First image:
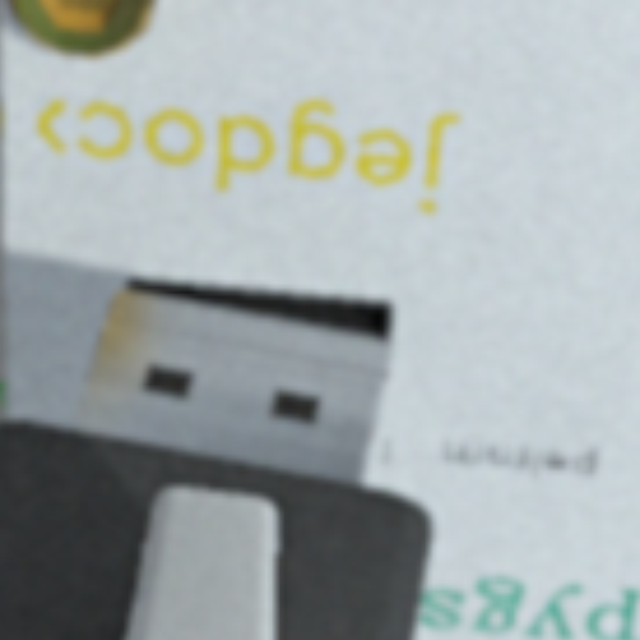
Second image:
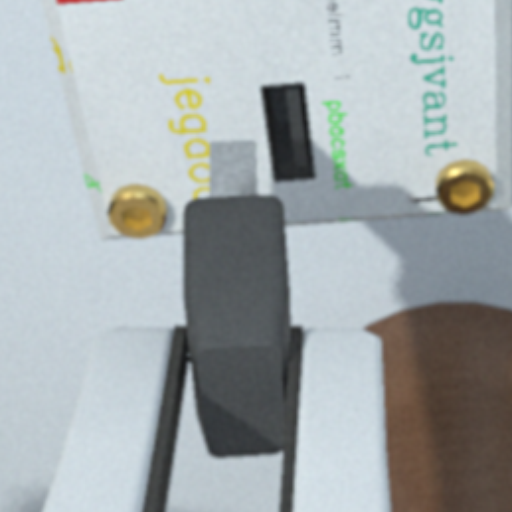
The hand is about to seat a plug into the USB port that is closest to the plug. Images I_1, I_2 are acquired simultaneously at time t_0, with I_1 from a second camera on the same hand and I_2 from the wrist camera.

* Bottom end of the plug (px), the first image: (248, 353)
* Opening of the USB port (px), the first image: (258, 331)
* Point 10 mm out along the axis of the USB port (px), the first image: (238, 459)
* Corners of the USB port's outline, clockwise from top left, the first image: (126, 275), (395, 300), (388, 385), (124, 361)
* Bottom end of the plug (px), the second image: (235, 187)
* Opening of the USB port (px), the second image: (288, 133)
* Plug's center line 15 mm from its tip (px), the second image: (238, 289)
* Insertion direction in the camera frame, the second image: [-0.04, -0.65, 0.76]
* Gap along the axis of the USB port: 9.4 mm
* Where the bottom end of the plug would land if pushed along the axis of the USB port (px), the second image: (239, 136)
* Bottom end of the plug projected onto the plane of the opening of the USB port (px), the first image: (267, 235)
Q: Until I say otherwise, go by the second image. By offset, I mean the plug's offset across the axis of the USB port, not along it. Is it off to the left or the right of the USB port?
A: left
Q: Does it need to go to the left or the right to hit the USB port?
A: right
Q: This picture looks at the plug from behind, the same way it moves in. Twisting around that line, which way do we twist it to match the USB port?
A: Counterclockwise.
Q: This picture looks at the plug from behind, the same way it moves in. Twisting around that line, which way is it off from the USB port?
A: Clockwise.
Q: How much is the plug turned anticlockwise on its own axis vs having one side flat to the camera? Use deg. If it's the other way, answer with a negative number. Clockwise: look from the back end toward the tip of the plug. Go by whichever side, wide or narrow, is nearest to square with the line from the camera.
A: +2
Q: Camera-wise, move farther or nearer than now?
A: Nearer
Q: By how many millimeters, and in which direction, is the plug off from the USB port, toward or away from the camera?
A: 0.7 mm away from the camera
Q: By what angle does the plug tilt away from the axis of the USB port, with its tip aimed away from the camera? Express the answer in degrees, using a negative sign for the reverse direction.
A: -3
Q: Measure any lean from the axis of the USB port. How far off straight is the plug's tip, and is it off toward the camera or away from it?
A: 3°, toward the camera
